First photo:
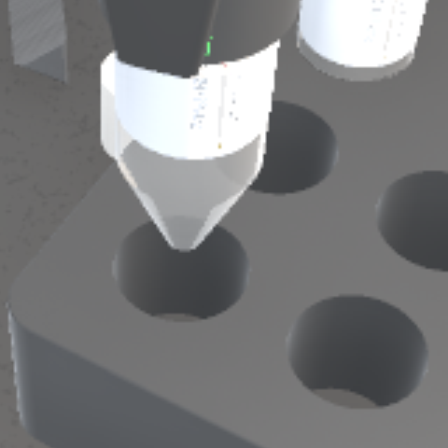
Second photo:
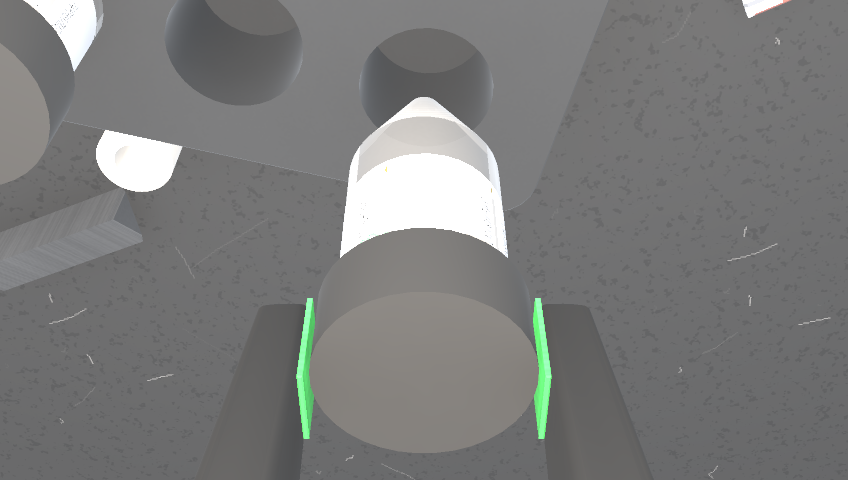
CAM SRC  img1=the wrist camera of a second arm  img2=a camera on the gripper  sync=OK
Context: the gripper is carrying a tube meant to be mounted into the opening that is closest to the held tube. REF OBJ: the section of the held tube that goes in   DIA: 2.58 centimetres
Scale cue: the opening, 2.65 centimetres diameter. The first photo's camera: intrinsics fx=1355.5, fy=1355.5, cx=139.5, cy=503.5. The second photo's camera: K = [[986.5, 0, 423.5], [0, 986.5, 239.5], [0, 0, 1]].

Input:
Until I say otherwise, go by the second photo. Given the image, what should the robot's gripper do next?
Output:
It's lined up and straight, so push it straight in.
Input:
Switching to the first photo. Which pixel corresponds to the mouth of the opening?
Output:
(181, 267)
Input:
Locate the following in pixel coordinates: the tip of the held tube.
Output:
(184, 237)
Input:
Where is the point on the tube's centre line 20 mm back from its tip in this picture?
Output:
(188, 162)
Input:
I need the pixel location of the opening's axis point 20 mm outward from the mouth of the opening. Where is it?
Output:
(186, 195)
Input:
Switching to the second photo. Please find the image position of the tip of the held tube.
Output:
(423, 111)
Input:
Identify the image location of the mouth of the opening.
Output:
(426, 89)
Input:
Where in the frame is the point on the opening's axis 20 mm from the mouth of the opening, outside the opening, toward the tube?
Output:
(424, 144)
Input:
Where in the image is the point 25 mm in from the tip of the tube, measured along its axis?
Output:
(423, 187)
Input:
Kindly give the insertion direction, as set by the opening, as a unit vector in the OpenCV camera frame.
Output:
[0.02, -0.62, 0.79]
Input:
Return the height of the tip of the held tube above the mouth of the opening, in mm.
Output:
8.3
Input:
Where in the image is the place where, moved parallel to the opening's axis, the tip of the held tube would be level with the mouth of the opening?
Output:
(424, 89)
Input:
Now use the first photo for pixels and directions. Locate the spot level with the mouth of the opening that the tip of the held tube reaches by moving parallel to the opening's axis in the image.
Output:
(182, 266)
